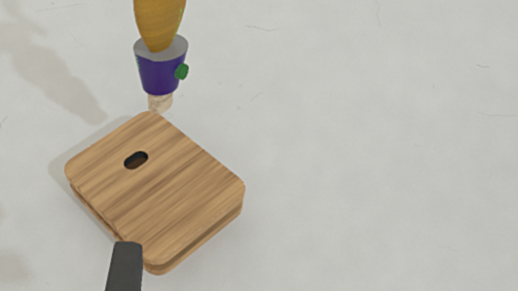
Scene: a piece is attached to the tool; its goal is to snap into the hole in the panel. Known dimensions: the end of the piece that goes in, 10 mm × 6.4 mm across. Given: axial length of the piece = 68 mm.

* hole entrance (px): (136, 160)
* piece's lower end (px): (160, 107)
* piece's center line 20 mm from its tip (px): (160, 50)
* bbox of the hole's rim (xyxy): [123, 150, 148, 169]
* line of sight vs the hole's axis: 41°
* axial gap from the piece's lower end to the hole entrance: 19.4 mm
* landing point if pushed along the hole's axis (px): (164, 145)
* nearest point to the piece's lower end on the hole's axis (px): (128, 122)
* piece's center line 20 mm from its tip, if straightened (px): (155, 56)

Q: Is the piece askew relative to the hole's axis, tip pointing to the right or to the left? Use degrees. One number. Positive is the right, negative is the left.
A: -6

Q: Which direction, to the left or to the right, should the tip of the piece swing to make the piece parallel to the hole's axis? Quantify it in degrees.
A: right, 6°

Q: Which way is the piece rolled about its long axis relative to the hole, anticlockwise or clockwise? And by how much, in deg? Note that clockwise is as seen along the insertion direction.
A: anticlockwise, 15°

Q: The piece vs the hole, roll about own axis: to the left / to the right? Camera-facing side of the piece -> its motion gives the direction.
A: right

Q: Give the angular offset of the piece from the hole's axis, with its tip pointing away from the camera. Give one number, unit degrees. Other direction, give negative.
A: -8

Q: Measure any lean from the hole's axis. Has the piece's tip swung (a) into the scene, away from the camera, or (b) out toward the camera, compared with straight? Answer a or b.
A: b

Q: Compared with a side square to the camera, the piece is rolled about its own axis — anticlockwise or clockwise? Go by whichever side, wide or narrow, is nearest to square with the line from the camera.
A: clockwise

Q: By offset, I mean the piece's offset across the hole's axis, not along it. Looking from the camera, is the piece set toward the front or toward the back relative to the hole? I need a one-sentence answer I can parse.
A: It is set toward the back.

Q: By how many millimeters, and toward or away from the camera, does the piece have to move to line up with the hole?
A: 5.2 mm toward the camera.
